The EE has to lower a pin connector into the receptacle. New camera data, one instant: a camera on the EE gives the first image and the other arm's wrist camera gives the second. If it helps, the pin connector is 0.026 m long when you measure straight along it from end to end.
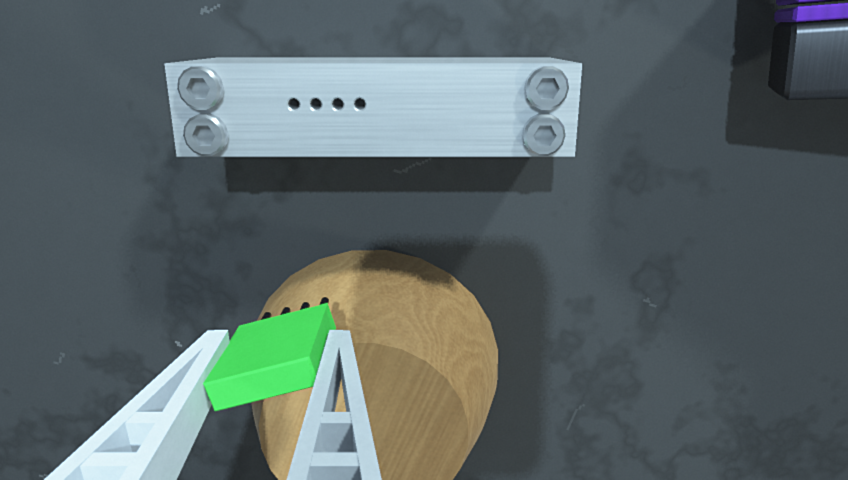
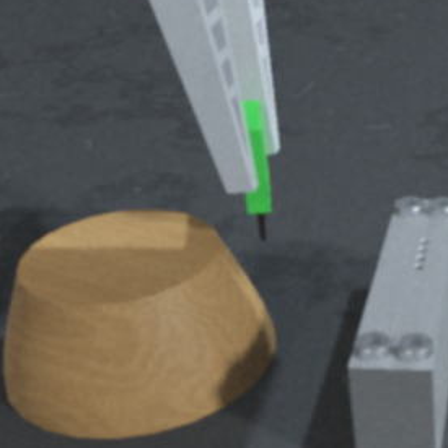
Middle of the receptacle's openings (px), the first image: (326, 104)
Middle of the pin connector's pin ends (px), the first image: (296, 307)
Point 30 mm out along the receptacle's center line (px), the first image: (286, 133)
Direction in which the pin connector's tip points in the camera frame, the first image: [-0.01, -0.30, 0.95]
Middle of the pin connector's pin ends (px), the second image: (262, 227)
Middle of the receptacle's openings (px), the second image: (421, 254)
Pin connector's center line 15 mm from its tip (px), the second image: (254, 163)
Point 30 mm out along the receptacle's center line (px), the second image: (415, 116)
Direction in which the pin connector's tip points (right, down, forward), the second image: [-0.01, 0.83, 0.56]
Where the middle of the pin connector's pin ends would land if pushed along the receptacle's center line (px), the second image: (263, 234)
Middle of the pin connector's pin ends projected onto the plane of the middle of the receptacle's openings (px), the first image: (298, 303)
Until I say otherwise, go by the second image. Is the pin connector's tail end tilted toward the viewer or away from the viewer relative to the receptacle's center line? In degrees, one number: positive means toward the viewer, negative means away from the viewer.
1
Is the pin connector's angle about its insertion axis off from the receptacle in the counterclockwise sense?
Yes.
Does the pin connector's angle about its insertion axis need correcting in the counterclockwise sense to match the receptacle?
No.
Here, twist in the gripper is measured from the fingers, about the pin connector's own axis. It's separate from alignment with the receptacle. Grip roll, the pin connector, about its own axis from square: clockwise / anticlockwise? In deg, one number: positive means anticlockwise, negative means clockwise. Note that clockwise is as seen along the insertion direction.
15
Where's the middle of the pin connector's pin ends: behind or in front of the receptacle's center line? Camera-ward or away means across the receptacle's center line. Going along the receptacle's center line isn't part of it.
Behind
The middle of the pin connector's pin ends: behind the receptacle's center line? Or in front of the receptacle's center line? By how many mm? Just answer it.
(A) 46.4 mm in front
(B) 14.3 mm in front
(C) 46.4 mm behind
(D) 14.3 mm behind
D
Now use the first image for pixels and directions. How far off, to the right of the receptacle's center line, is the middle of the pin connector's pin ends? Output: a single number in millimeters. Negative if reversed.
-6.8
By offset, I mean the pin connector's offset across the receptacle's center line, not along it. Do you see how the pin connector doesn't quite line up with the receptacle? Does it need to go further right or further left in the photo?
It needs to go further right.
